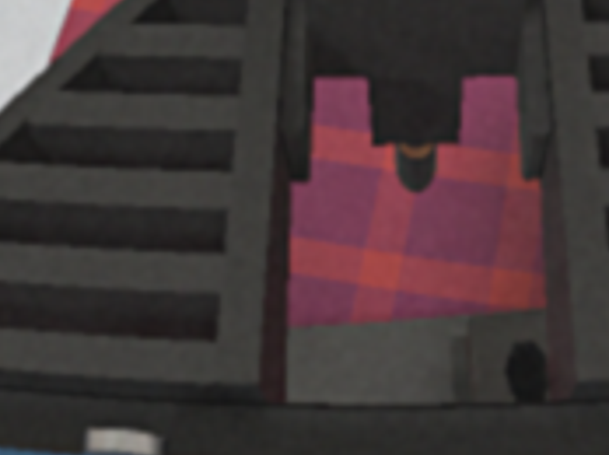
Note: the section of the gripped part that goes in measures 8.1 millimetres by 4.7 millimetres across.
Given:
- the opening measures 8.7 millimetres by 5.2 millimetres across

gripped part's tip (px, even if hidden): (416,160)
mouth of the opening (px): (527,373)
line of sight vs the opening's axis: 15.3°
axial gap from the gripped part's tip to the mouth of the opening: 30.1 mm
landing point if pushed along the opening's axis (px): (418,255)
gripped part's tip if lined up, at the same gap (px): (547,299)

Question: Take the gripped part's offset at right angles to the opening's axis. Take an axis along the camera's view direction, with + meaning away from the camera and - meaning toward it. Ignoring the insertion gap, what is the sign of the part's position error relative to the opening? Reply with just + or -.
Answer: +
